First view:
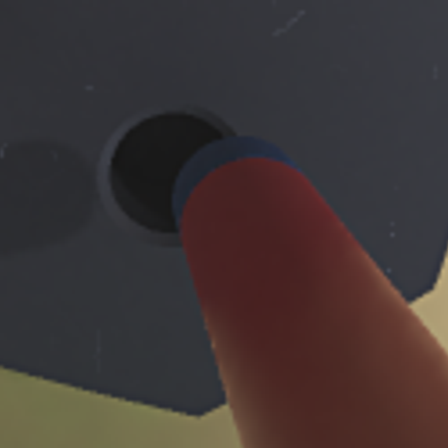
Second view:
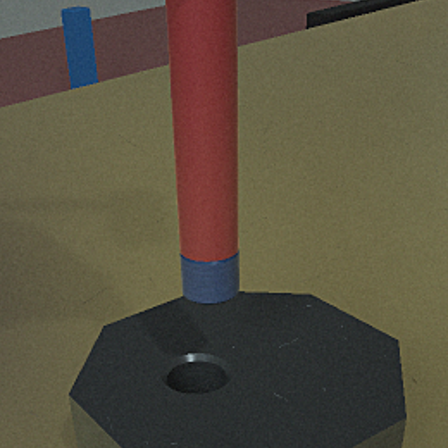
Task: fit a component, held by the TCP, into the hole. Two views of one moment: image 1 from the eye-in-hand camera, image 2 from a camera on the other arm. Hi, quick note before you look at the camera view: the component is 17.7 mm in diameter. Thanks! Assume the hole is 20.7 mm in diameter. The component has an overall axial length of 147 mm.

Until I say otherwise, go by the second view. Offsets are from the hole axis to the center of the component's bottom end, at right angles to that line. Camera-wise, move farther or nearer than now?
Farther

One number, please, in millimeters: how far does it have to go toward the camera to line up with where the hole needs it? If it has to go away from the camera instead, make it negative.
-5.4 mm
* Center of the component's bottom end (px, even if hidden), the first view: [237, 197]
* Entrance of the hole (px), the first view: [173, 176]
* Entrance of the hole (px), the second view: [196, 372]
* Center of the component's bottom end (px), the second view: [210, 292]
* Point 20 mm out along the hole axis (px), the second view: [194, 322]
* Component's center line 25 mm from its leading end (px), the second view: [208, 215]
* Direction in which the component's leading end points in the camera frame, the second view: [0.06, 0.81, 0.58]
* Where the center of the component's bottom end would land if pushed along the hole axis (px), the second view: [213, 381]
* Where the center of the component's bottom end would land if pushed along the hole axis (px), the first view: [211, 146]
